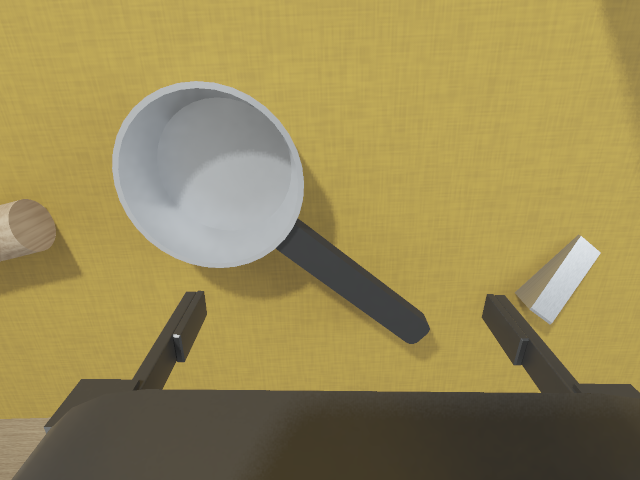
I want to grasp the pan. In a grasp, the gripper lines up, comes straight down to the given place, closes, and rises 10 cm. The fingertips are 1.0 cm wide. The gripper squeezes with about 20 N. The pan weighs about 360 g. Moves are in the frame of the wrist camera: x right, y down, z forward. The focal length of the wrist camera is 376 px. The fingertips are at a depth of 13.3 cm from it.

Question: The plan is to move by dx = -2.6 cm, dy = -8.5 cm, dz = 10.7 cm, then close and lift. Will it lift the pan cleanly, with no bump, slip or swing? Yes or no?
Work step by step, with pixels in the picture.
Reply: Open fingertips: (216, 141) and (370, 143)
Their height above the table: 2.3 cm
Way in: clear.
The fingers overlap it by 2.1 cm from their tips.
Width at the pads: 1.1 cm
Once gripped, the pads press on it about 20° from head-on.
Weight: about 360 g
Center of mass: (234, 184), 5.0 cm horizontally from the middle of where it's gripped
That's more twist than the pads can resist.
Answer: No

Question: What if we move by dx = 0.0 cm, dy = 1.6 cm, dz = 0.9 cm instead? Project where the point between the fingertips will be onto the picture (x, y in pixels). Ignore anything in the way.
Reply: (343, 343)

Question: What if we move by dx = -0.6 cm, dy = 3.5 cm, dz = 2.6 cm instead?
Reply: (327, 376)
